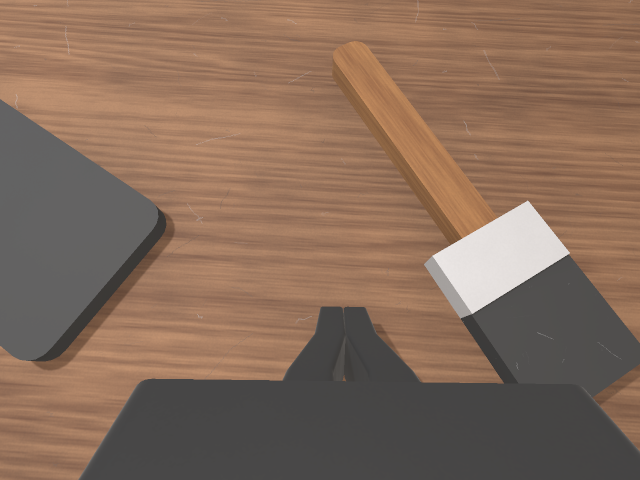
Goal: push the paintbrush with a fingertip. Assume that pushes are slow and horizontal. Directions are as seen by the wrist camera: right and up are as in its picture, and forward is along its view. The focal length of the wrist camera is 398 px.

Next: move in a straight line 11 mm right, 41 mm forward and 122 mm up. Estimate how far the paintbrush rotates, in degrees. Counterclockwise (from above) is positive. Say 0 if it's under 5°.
-10

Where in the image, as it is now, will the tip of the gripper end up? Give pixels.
[359, 59]

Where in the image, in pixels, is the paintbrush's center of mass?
[475, 234]

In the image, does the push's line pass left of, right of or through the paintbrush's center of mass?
Left of it
